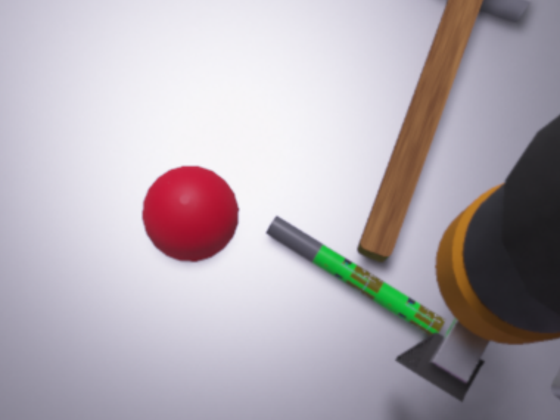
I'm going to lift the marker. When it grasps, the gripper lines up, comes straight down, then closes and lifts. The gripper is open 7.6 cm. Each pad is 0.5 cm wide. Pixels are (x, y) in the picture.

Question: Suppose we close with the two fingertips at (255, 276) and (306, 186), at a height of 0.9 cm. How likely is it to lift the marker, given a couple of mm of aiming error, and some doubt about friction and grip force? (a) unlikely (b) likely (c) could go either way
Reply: c
